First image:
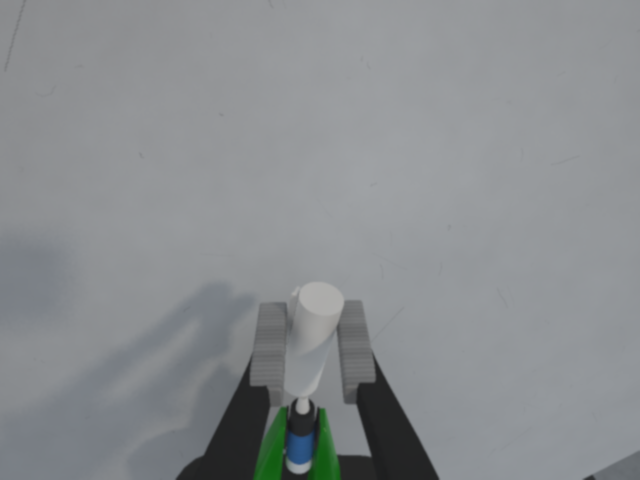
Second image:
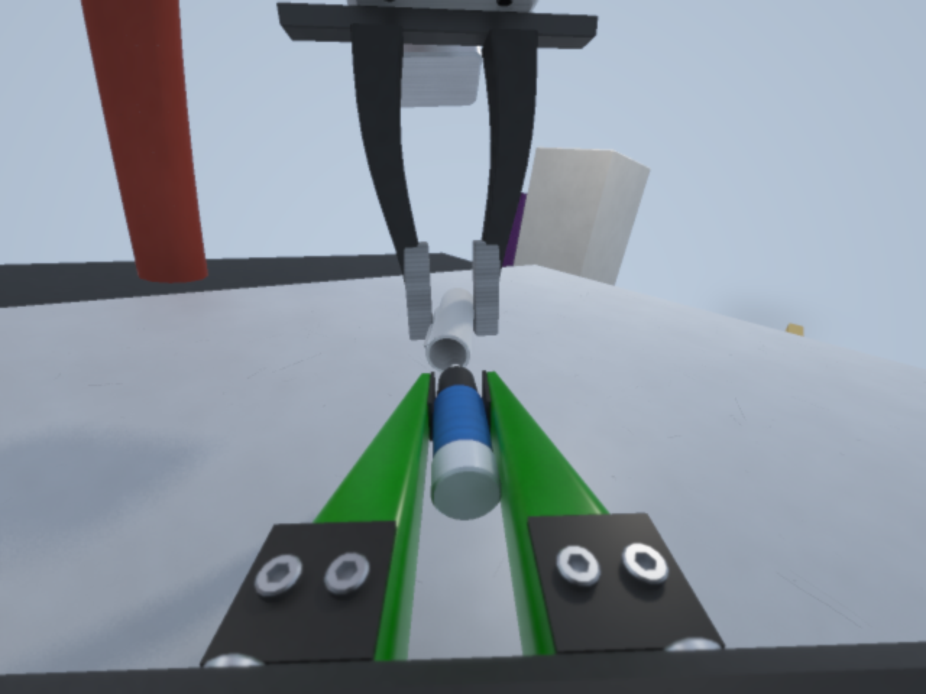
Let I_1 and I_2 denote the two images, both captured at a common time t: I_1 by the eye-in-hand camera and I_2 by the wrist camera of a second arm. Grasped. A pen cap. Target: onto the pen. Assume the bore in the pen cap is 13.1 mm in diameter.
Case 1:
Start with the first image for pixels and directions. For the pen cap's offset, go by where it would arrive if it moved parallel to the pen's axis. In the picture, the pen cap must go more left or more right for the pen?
More right
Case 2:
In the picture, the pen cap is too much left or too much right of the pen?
Too much left
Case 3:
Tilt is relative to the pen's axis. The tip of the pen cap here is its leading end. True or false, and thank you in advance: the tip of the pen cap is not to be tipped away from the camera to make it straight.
True
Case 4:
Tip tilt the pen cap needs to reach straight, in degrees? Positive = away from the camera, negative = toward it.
-4°
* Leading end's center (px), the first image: (299, 379)
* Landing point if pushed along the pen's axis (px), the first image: (298, 395)
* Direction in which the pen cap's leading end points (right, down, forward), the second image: [-0.06, 0.47, -0.88]
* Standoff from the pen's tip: 10.8 mm
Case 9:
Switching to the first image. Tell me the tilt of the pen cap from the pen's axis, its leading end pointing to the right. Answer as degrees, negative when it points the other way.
-7
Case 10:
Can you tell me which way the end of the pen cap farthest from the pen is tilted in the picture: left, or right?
Right
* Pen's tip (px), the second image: (455, 369)
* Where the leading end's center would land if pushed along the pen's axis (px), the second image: (448, 369)
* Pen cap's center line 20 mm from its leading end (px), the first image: (307, 349)
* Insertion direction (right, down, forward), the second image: [0.06, 0.41, -0.91]
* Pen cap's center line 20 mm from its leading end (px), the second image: (452, 330)
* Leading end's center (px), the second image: (447, 355)
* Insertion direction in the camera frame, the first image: [-0.07, 0.84, 0.55]
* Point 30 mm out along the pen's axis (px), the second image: (452, 334)
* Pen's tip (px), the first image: (303, 396)
